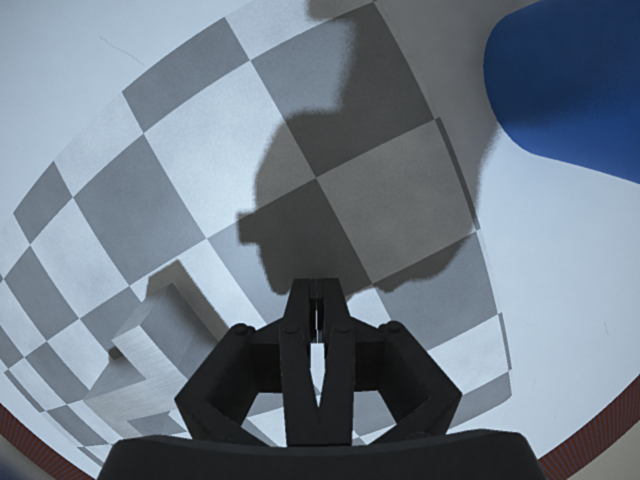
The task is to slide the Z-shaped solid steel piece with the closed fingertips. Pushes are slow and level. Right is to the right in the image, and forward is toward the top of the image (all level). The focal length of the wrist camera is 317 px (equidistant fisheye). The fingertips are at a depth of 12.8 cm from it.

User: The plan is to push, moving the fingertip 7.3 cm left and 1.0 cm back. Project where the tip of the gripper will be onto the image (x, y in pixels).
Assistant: [158, 315]

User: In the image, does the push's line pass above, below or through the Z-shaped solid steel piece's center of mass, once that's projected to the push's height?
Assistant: Above it

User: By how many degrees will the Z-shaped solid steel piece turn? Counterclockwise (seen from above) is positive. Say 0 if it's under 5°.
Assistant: 26

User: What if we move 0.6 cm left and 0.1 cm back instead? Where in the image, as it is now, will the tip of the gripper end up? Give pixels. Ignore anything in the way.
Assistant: [303, 303]
